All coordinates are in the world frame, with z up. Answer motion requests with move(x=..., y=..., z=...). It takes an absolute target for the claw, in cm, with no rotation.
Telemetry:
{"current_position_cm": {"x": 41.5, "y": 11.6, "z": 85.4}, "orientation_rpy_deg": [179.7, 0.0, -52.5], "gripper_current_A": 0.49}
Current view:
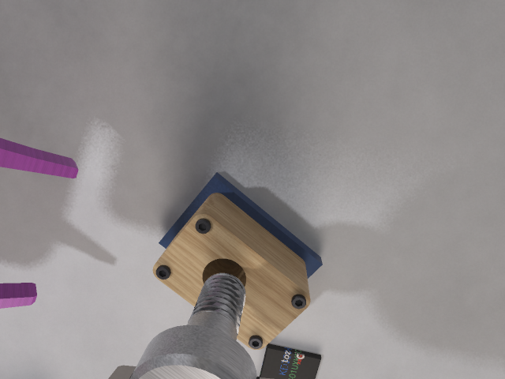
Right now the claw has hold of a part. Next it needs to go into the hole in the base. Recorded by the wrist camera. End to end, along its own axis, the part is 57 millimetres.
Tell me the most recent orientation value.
[179.7, 0.0, -52.5]
